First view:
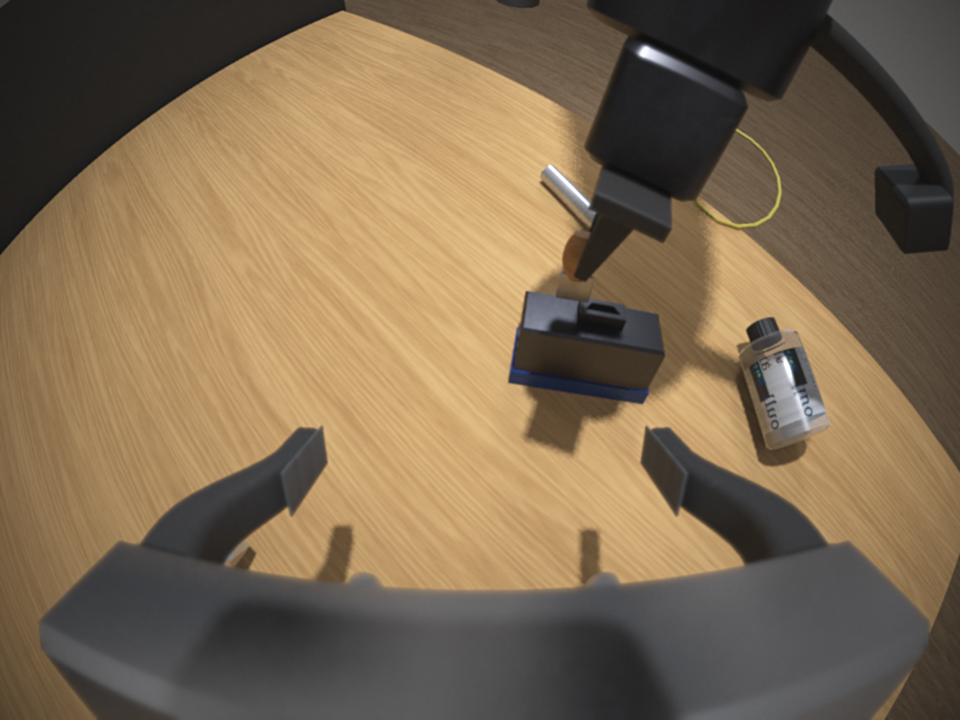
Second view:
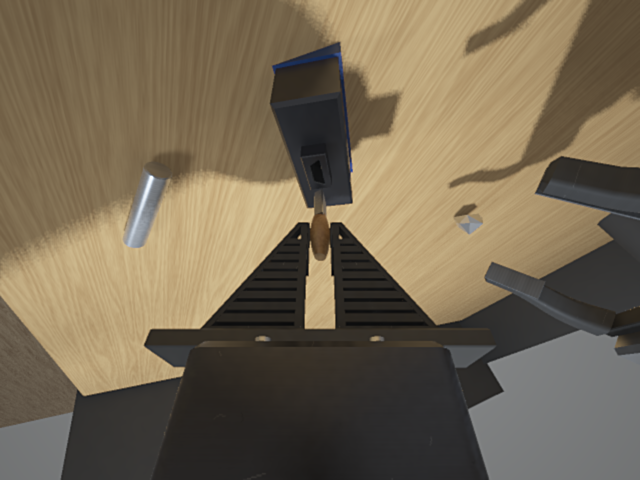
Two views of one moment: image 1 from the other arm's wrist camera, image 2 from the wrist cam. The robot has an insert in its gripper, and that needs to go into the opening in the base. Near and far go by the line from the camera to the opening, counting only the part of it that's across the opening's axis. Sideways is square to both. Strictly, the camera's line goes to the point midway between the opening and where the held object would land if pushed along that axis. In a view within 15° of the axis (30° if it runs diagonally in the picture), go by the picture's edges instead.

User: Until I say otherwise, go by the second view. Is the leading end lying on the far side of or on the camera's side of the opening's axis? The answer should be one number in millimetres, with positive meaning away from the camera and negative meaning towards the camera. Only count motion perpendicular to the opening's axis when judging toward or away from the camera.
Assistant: 15.3
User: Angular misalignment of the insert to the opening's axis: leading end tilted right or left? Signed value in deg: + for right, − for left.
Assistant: 0
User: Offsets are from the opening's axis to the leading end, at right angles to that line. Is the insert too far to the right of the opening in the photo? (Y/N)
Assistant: Y
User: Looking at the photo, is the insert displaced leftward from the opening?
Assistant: No
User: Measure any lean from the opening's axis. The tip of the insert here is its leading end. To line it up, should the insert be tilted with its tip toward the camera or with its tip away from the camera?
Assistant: Tilt it 2° with its tip away from the camera.
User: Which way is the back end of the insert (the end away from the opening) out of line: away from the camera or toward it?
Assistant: Away from the camera
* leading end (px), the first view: (572, 297)
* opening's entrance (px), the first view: (603, 308)
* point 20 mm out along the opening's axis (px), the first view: (614, 274)
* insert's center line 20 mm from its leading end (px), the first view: (579, 262)
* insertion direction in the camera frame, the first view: [-0.06, 0.64, 0.76]
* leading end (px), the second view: (320, 198)
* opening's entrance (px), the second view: (317, 173)
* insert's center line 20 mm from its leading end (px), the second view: (320, 230)
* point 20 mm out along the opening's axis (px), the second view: (316, 206)
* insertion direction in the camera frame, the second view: [0.00, -0.86, 0.52]
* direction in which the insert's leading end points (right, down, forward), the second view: [0.00, -0.88, 0.48]
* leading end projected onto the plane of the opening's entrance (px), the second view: (320, 194)
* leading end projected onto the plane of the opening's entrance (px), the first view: (571, 300)
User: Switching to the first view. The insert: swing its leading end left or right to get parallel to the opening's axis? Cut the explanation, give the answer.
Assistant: left
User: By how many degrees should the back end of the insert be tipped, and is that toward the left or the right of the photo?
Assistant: 2°, toward the right.
